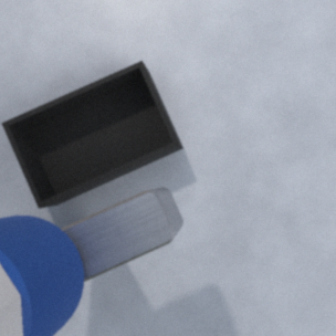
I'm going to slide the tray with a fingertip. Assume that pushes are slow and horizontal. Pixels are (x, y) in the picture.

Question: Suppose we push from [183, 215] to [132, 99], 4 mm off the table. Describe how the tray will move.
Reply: It slides, and turns counterclockwise by about 40° (seen from above).
